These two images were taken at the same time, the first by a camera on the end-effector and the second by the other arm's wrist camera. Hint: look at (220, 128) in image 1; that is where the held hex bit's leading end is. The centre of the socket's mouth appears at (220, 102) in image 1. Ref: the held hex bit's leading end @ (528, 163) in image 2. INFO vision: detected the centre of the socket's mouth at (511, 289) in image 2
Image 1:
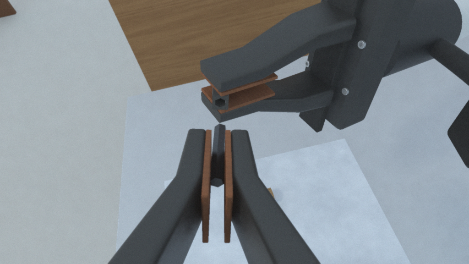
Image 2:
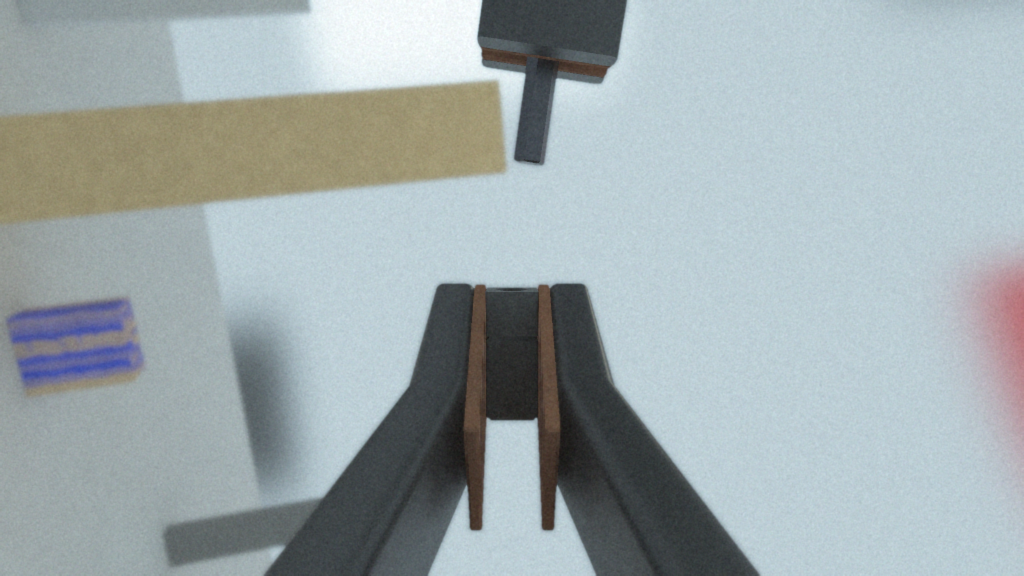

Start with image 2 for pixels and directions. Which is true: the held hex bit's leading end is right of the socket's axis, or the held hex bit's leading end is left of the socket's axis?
right
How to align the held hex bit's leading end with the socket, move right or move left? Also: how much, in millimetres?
left, 3.0 mm
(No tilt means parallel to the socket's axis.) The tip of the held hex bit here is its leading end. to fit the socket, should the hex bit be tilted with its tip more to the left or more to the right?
right
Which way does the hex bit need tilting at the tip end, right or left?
Right
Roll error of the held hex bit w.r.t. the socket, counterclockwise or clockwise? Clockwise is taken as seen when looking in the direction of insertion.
counterclockwise
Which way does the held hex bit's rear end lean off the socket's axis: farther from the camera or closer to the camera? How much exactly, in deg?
farther, 2°
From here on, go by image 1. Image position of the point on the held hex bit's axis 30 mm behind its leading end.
(217, 171)
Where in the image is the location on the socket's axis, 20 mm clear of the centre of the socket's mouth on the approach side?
(220, 128)
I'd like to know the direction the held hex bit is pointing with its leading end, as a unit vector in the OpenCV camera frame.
[0.01, -0.58, 0.81]
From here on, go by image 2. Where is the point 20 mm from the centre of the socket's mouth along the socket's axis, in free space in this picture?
(511, 180)
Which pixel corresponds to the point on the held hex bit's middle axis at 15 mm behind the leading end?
(540, 80)
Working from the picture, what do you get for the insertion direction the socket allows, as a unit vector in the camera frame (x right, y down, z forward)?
[0.00, 0.99, 0.10]
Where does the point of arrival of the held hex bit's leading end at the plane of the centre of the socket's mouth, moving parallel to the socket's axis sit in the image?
(528, 289)
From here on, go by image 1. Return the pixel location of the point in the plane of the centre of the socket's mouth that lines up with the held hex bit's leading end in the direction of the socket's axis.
(220, 98)
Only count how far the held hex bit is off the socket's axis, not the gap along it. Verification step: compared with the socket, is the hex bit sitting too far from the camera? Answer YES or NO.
NO
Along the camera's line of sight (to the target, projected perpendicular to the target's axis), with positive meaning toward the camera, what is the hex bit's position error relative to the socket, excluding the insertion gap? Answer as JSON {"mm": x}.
{"mm": 3.0}
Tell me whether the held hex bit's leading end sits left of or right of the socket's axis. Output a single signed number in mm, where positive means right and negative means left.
0.3
